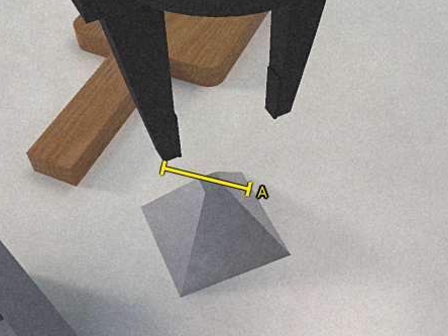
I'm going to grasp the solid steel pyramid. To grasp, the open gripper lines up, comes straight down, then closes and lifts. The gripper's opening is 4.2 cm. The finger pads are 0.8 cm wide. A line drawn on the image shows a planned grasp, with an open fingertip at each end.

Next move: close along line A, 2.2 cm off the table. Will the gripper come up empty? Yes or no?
Yes
